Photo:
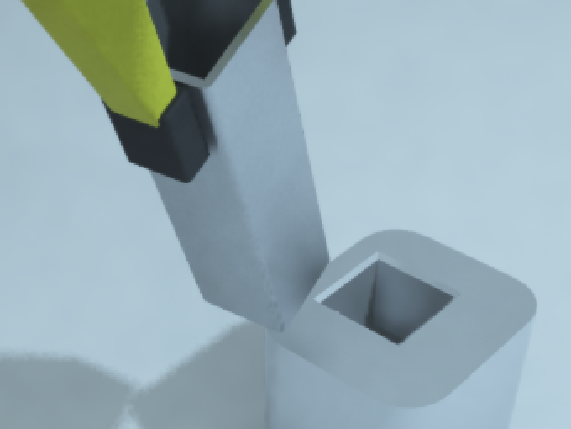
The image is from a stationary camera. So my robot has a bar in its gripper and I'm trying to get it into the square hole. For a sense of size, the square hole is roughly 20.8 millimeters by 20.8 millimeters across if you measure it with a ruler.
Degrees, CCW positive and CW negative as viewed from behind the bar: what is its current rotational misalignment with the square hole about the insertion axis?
9°

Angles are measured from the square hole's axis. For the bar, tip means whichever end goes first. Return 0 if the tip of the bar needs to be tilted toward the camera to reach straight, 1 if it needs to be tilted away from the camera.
0

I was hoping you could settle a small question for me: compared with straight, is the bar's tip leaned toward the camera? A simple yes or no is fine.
No

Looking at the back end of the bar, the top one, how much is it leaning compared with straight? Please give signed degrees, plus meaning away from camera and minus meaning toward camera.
-19°

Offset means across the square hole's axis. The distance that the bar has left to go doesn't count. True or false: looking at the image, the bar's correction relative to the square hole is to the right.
True

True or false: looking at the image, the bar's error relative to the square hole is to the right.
False

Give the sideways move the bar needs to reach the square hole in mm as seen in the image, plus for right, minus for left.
+25.6 mm

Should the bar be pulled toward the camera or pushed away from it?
pushed

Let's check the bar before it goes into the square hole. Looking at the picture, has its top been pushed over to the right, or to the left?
Left
